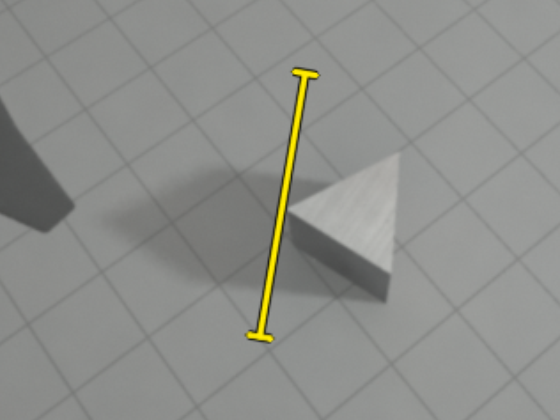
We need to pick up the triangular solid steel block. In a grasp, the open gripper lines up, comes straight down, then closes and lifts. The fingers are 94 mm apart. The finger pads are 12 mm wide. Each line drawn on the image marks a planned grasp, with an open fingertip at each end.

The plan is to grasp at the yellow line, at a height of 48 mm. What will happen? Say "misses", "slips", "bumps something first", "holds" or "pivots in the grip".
misses
